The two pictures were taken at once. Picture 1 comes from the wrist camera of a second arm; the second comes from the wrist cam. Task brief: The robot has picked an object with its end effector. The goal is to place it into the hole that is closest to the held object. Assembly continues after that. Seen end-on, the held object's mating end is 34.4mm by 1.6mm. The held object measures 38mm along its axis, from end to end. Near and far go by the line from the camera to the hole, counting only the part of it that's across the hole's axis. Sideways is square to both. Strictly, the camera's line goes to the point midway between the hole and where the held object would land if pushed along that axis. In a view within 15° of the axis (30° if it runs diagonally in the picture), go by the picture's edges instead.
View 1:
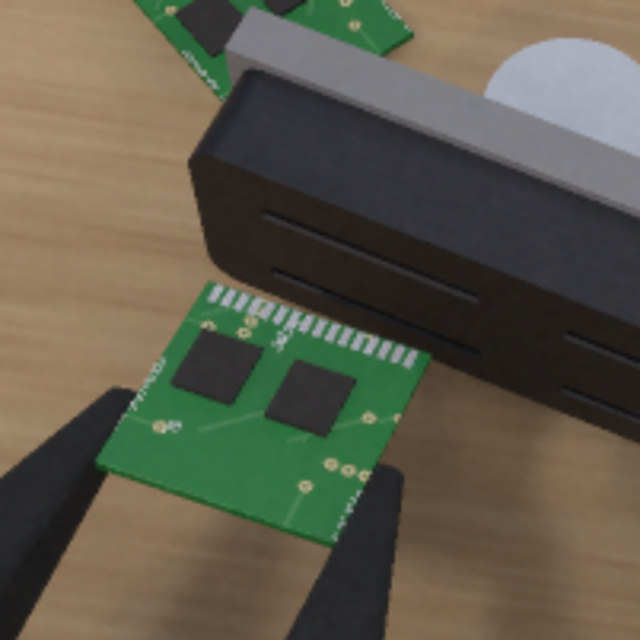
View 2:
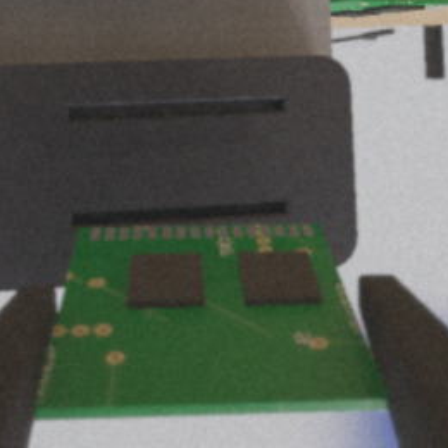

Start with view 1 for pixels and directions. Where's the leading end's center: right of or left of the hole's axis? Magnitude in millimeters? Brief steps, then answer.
Leading end at (319,320), hole at (369,255)
Gap along the axis ≈ 13.0 mm
Pushed straight in, it lands at (359,250)
Its miss has a component of 10.8 px left
Scale that way ≈ 6.86 px/mm
Offset = 10.8 / 6.86 = 1.6 mm
Answer: Left, 1.6 mm
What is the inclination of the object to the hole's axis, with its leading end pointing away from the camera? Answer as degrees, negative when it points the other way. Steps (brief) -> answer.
If it were straight, the object would be seen about 65° from end-on
It's seen about 49° from end-on
Its rear end leans 65 - 49 = 16° towards the camera, so its leading end points away from the camera
Answer: +16
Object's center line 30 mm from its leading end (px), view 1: (237,464)
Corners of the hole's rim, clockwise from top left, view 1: (262,209), (476,295), (476,301), (263,216)
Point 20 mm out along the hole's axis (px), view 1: (307,363)
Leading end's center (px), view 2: (200,230)
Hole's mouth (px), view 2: (181,213)
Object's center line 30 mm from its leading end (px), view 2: (209,358)
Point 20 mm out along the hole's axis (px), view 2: (194,238)
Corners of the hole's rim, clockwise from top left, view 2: (71,214), (286,201), (287,213), (71,226)
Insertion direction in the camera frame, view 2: [-0.13, 0.06, 0.99]
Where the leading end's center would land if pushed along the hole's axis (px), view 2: (190,214)
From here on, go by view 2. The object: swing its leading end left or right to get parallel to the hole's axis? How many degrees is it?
Left, 4 degrees
